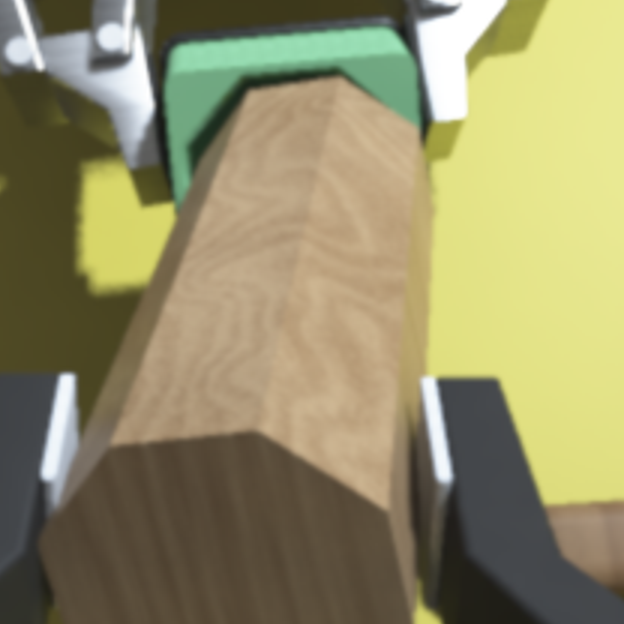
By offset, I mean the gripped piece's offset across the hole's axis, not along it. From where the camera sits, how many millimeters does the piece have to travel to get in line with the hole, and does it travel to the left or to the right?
3 mm, to the left
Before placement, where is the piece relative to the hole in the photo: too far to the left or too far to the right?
It's too far to the right.
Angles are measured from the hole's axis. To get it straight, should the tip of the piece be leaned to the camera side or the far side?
Lean it 6° to the far side.
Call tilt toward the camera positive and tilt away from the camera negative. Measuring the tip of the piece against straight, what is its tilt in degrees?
+6°
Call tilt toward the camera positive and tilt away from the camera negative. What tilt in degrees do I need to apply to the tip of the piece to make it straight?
-6°
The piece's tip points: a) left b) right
b
